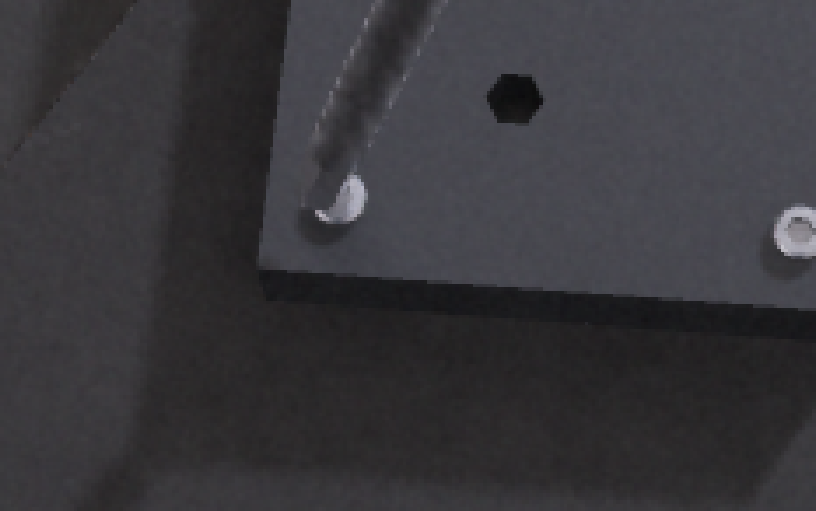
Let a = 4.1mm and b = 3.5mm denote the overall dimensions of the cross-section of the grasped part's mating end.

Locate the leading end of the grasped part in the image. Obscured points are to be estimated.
(317, 186)
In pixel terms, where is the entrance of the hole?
(514, 98)
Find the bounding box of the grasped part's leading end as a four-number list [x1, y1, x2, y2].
[291, 162, 343, 211]
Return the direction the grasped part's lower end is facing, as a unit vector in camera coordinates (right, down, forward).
[-0.23, 0.47, 0.85]
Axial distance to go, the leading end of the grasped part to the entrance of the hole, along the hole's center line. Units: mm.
4.2 mm
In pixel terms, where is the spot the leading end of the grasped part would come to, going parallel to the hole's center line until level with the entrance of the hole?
(320, 204)
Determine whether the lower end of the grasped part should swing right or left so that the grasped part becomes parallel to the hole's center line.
right
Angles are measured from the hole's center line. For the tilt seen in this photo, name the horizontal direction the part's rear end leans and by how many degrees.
Right, 11.8°
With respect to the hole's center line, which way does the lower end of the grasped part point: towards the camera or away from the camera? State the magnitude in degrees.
1.8° away
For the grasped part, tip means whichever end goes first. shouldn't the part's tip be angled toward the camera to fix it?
yes
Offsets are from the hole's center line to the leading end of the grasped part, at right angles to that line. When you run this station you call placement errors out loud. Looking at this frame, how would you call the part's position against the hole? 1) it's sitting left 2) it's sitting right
1
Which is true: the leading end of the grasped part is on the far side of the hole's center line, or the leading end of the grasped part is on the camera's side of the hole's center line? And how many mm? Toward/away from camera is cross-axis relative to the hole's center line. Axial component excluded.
6.3 mm to the camera's side
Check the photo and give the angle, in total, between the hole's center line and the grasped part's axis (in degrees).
11.9
